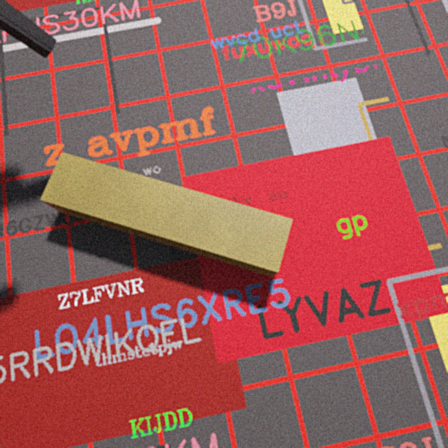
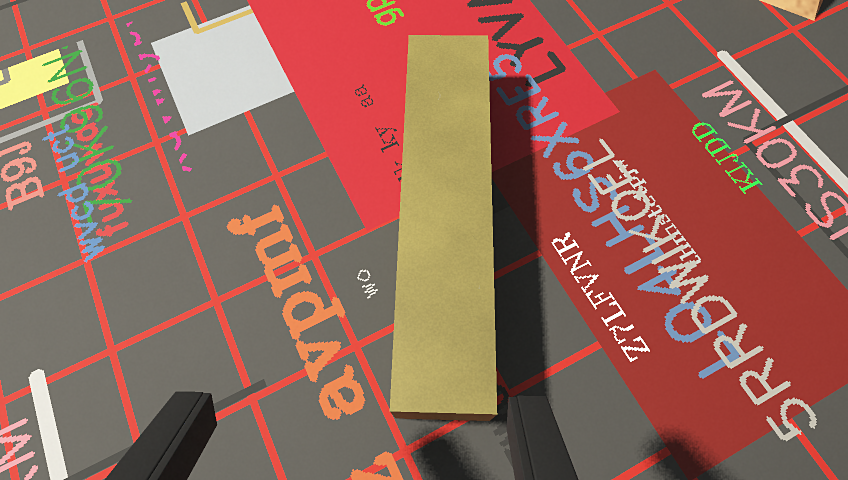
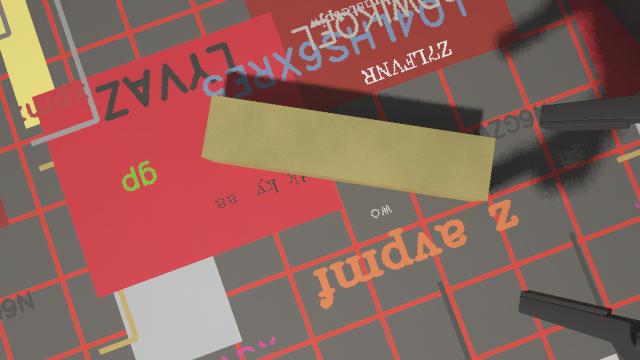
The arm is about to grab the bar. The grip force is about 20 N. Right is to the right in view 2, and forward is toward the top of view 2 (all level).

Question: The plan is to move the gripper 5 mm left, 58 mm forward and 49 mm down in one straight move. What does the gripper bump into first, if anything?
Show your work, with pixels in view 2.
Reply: Path of the gripper's tip: (360, 410) to (371, 255)
Height above the table: 70 mm to 22 mm
After 63 mm, a finger hits the bar at (494, 288).
Answer: The bar

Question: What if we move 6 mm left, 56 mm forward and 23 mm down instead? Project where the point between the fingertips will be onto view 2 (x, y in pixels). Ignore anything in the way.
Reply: (360, 232)

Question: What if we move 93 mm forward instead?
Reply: (374, 94)

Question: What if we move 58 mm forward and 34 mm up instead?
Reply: (352, 122)

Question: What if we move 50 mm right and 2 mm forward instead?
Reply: (570, 399)

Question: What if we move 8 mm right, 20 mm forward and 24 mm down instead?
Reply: (400, 347)

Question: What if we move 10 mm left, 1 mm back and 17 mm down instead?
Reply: (332, 419)

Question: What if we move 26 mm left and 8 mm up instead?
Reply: (239, 407)
